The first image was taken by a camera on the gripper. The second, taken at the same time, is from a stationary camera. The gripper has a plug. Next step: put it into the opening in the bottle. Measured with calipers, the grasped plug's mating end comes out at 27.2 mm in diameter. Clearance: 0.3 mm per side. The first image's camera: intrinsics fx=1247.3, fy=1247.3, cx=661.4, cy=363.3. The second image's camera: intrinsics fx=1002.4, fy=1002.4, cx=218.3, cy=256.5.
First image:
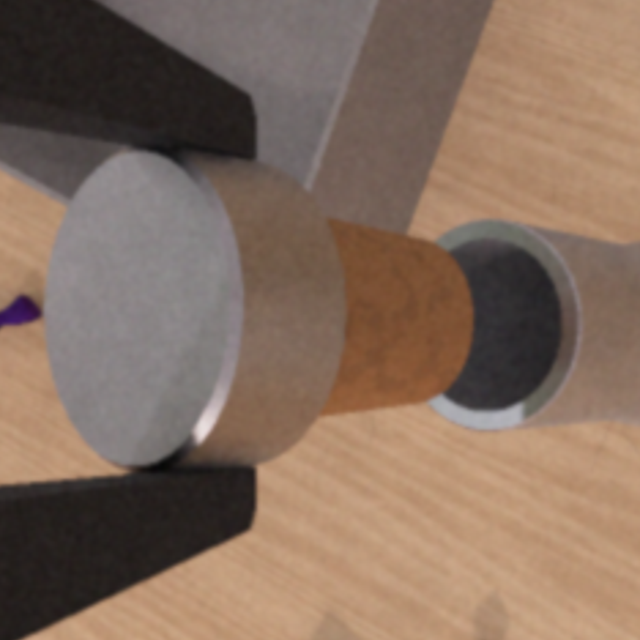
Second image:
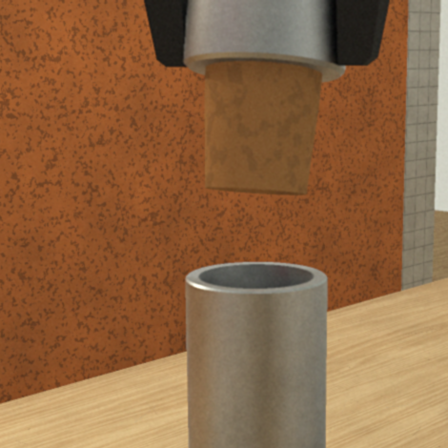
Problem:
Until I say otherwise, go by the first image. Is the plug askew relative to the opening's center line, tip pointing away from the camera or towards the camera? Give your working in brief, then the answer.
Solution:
If it were straight, the plug would be seen about 35° from end-on
It's seen about 46° from end-on
Its back end leans 46 - 35 = 11° away from the camera, so its tip points towards the camera
=> Towards
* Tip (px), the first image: (411, 321)
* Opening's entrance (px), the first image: (485, 325)
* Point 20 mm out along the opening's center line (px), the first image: (412, 321)
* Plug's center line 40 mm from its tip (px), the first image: (164, 310)
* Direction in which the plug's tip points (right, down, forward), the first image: [0.56, 0.00, 0.83]
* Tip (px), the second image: (255, 191)
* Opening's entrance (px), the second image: (256, 275)
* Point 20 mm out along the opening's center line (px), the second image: (255, 193)
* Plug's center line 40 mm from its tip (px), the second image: (267, 21)
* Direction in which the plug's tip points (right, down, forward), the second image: [-0.07, 1.00, 0.02]
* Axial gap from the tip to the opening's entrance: 20.5 mm
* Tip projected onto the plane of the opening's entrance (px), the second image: (255, 275)
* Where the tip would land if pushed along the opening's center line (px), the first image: (485, 325)
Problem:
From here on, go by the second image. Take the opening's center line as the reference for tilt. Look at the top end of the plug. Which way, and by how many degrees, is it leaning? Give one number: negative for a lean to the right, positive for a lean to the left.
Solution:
-4°
